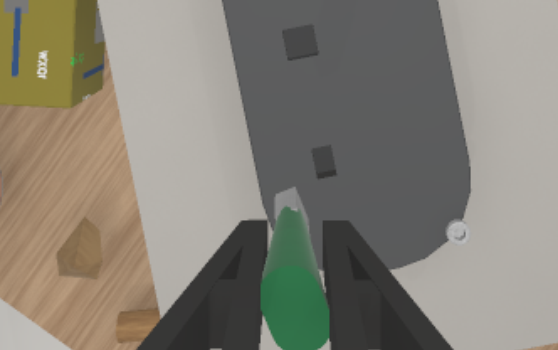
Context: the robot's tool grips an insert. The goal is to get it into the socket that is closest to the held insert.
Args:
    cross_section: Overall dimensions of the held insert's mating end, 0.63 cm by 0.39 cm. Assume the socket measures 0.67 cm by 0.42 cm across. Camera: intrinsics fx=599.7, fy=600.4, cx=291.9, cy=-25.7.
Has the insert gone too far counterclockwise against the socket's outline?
Yes
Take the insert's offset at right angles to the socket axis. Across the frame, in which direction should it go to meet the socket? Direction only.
right
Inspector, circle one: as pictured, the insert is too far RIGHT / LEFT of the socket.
Left
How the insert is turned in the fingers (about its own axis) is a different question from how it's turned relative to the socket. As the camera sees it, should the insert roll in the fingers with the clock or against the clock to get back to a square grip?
with the clock
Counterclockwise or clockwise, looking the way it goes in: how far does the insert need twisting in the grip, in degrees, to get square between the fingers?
clockwise, 22.0 degrees
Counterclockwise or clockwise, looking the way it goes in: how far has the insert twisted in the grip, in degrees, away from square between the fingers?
counterclockwise, 22.0 degrees
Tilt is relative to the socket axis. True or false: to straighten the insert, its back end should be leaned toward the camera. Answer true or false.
true
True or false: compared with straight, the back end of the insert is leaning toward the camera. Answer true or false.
false
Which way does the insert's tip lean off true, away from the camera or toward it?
Toward
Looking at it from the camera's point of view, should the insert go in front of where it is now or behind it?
front
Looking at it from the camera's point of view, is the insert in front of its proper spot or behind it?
behind
